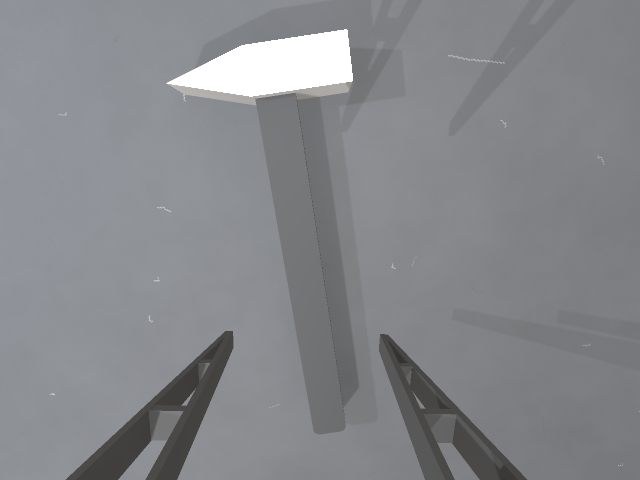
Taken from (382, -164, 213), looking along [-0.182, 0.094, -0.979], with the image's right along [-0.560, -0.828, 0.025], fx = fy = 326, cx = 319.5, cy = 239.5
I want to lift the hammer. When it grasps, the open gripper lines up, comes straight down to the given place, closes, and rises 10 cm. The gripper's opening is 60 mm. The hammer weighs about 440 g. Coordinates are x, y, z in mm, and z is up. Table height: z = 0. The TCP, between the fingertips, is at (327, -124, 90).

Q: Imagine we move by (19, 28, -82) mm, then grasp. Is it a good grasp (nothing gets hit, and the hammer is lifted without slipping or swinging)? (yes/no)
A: no

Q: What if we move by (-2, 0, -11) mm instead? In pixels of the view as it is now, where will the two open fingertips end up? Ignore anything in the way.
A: (241, 330) and (376, 332)
